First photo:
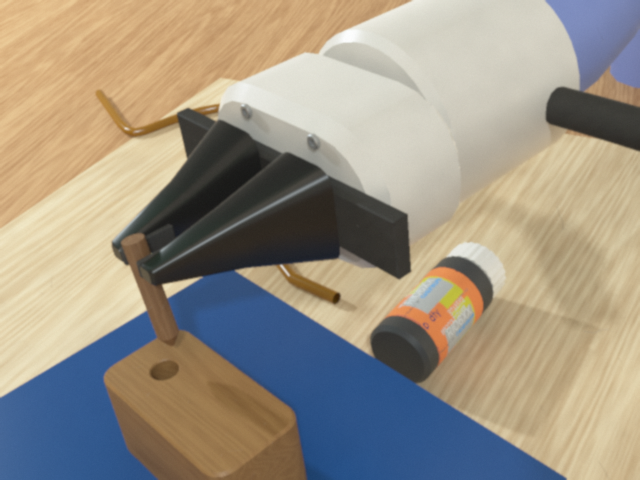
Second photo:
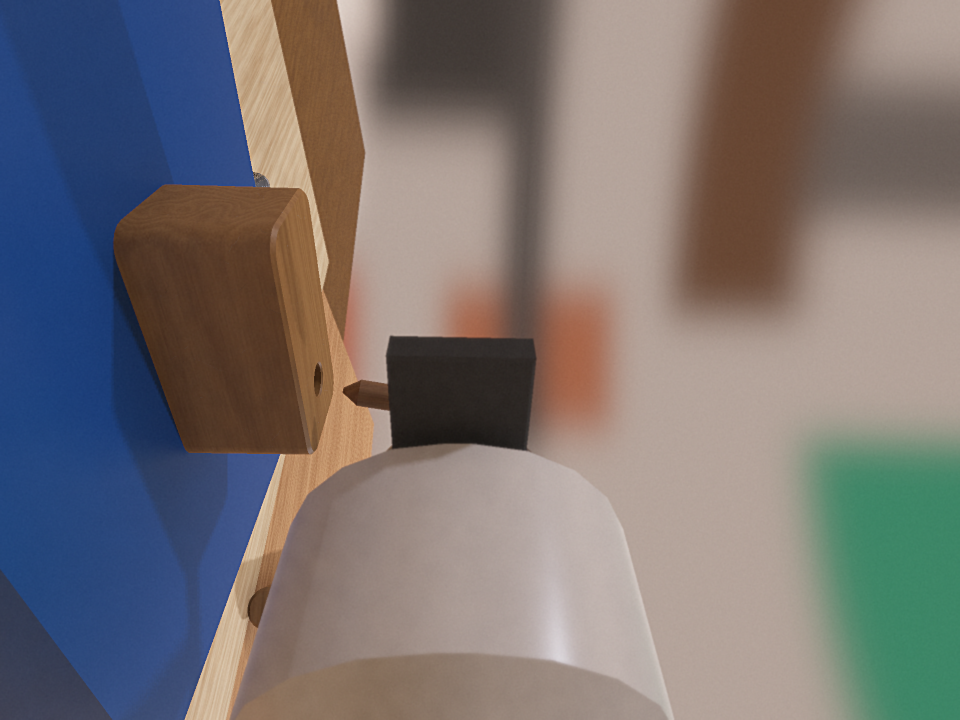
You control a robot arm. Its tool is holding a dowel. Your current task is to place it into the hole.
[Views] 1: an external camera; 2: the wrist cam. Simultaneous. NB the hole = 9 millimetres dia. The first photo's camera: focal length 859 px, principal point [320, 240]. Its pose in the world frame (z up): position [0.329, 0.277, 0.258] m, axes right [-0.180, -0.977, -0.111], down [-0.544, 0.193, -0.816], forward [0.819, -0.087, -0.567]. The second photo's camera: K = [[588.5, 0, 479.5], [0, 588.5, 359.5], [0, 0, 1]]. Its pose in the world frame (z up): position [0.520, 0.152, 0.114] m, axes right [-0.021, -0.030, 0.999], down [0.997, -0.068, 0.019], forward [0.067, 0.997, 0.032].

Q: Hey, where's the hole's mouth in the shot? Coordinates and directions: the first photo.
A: [164, 369]
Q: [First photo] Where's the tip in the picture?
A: [172, 345]
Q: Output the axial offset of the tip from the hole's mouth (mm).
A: 7.3 mm
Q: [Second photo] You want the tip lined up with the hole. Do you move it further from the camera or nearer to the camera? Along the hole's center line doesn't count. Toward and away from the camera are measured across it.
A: Further
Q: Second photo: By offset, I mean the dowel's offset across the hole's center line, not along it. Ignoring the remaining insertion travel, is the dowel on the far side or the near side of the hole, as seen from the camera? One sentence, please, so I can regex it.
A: It is on the near side.
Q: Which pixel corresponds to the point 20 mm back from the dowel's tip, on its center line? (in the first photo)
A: [152, 291]
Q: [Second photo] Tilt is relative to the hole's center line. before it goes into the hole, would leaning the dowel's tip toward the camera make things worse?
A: yes
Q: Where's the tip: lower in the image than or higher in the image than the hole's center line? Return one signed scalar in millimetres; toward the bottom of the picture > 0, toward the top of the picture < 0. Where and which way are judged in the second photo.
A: 2.6
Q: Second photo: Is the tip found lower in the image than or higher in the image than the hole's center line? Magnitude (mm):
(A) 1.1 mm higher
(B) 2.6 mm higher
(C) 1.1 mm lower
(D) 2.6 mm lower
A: D
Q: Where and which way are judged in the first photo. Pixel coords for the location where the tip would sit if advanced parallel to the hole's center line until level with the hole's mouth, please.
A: [177, 362]
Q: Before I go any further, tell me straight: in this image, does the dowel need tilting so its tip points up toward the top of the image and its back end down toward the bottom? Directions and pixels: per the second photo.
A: No
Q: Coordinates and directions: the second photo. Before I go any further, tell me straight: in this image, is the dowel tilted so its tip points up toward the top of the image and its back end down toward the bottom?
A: Yes
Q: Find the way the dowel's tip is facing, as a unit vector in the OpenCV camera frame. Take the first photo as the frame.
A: [0.23, 0.87, 0.44]
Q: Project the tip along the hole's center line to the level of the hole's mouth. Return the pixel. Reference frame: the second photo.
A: [314, 389]
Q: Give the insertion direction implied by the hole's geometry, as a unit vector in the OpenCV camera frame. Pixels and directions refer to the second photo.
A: [-1.00, -0.02, -0.03]
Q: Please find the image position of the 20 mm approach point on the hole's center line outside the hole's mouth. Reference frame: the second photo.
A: [393, 381]
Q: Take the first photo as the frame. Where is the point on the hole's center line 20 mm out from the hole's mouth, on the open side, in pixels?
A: [150, 320]
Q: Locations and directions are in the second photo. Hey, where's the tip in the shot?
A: [343, 390]
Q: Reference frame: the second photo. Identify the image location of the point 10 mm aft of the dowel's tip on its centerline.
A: [381, 396]
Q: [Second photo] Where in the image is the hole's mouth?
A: [318, 379]
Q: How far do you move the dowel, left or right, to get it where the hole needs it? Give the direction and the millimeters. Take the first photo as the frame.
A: 4.3 mm left
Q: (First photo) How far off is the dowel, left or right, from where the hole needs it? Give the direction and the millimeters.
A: 4.3 mm right
